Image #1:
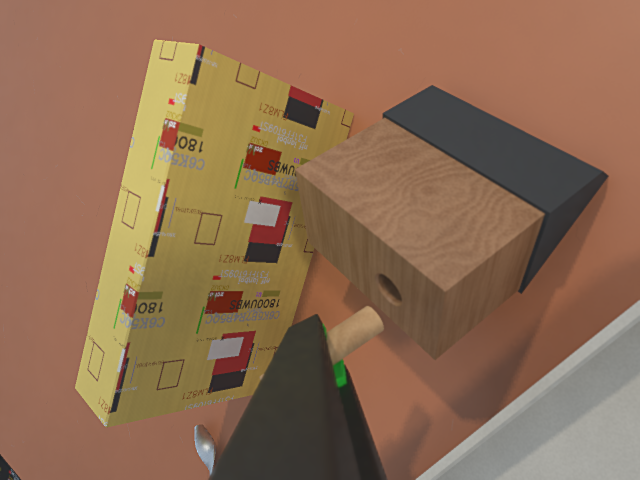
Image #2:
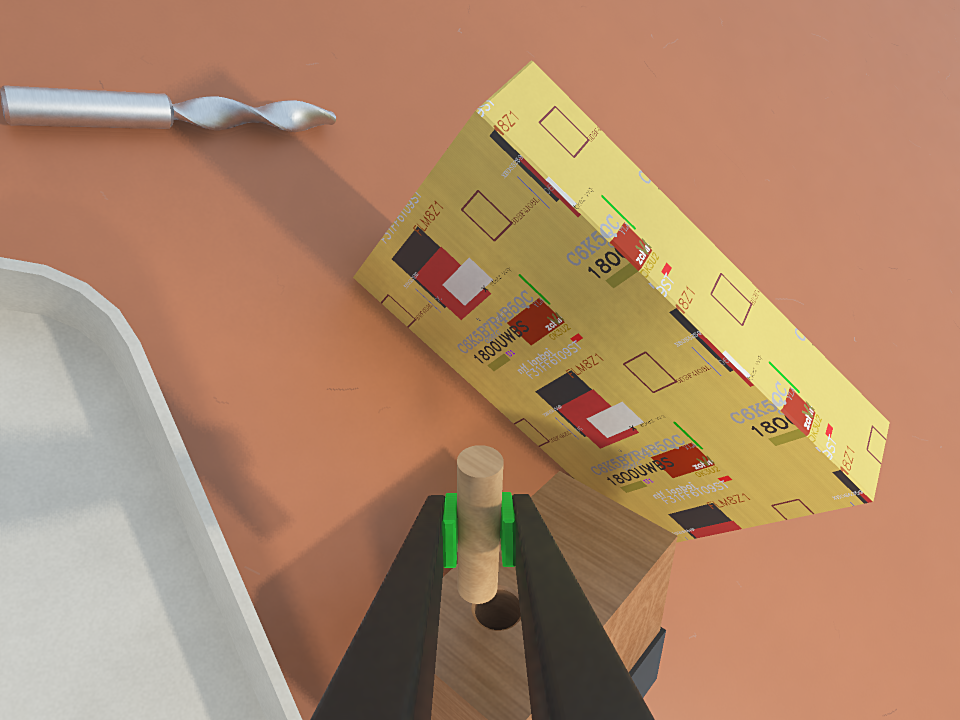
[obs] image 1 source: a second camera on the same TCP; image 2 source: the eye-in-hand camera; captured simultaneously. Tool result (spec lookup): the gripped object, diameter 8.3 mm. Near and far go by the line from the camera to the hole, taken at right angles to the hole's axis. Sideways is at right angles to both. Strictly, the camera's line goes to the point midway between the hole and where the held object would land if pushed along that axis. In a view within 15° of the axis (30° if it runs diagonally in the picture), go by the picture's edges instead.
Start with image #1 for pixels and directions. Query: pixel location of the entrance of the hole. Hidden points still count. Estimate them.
[388, 289]
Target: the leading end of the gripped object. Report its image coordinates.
[374, 318]
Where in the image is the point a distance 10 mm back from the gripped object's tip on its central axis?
[346, 337]
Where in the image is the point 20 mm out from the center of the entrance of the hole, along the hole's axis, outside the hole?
[334, 329]
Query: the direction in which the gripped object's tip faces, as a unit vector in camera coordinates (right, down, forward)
[0.81, -0.47, 0.35]
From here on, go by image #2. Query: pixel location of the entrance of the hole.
[497, 607]
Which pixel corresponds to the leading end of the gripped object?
[477, 586]
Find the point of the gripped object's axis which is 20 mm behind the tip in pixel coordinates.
[478, 520]
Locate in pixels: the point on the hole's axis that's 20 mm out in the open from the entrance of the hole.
[495, 545]
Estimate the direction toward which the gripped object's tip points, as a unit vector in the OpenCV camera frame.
[-0.02, 0.82, 0.58]
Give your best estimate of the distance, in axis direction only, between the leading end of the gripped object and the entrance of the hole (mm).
8.7 mm
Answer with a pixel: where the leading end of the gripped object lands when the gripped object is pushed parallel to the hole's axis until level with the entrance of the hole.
[479, 612]
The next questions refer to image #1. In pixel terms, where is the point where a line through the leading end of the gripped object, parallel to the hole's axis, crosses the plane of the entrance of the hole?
[396, 301]
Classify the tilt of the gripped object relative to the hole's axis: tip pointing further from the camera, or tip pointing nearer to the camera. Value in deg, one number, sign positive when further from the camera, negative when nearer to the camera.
1
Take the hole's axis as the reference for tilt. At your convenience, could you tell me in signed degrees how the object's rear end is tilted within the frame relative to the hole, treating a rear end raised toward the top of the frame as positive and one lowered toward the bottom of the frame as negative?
+3°
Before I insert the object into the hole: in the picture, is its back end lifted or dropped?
Lifted
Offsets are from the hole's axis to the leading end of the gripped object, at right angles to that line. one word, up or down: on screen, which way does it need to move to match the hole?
up
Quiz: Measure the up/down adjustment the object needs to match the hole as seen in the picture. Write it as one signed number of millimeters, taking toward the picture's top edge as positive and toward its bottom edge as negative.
+4.2 mm
